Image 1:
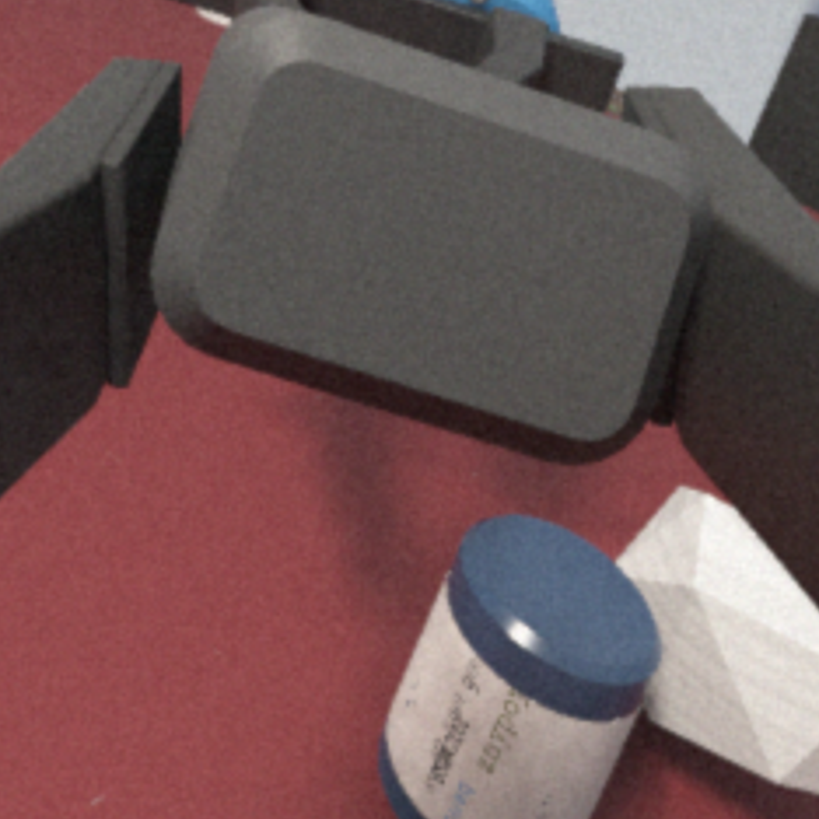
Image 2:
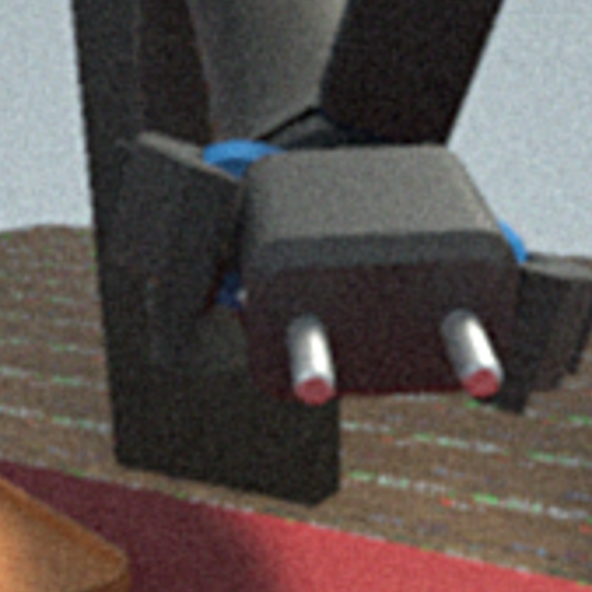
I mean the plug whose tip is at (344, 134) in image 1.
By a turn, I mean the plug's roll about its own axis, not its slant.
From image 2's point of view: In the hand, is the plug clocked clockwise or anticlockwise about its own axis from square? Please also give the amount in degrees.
anticlockwise, 16°
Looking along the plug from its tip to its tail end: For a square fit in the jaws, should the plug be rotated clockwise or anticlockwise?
clockwise
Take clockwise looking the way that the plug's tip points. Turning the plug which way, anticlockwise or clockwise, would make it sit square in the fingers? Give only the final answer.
anticlockwise
